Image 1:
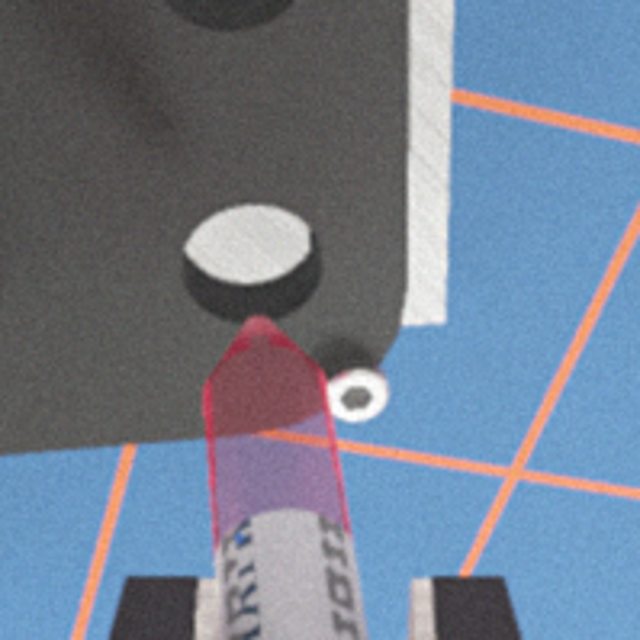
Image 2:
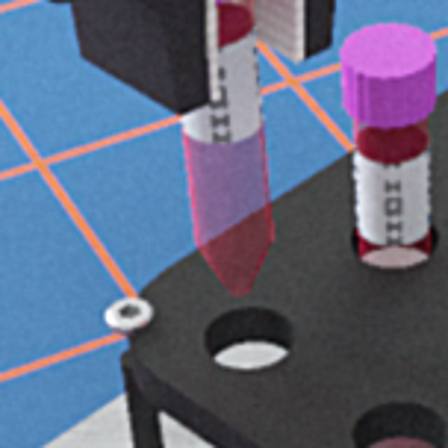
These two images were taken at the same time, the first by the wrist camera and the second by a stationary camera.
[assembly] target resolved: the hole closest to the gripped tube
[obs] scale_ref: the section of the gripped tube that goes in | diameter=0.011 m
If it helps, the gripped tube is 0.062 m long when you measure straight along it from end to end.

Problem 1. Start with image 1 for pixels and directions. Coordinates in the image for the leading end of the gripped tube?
[258, 328]
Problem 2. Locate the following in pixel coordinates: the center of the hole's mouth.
[252, 267]
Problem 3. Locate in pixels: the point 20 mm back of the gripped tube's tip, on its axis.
[274, 472]
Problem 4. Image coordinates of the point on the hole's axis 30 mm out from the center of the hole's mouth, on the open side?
[274, 475]
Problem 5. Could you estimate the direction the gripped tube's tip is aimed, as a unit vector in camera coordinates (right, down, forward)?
[-0.09, -0.69, 0.72]
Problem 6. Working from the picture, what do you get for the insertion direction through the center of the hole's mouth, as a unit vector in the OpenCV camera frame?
[-0.09, -0.69, 0.72]
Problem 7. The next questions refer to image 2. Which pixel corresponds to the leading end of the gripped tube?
[240, 290]
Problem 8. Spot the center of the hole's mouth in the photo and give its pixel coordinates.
[249, 337]
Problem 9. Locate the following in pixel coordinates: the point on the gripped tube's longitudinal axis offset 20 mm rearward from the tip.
[228, 181]
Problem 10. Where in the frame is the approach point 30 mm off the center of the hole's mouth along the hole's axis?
[233, 174]
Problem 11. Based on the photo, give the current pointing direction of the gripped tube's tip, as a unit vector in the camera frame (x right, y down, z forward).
[0.04, 0.70, 0.71]
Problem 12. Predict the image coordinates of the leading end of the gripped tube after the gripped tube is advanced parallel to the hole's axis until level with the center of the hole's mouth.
[244, 333]
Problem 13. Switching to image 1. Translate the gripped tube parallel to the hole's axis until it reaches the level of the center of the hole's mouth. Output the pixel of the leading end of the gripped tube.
[253, 276]
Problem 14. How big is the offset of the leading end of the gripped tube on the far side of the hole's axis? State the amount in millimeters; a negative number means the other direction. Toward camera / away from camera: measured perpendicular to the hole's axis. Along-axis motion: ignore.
+1.1
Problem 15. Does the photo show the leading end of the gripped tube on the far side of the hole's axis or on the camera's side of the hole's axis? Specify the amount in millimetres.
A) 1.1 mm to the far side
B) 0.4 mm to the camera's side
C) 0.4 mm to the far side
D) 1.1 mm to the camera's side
A
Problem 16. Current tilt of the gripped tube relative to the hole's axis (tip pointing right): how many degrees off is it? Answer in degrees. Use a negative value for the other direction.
0
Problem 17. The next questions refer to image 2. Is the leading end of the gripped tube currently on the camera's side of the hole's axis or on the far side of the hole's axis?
Far side
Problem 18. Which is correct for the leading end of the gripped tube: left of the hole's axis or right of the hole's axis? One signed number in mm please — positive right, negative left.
-0.7
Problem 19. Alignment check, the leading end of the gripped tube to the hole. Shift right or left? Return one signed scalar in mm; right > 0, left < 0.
+0.7
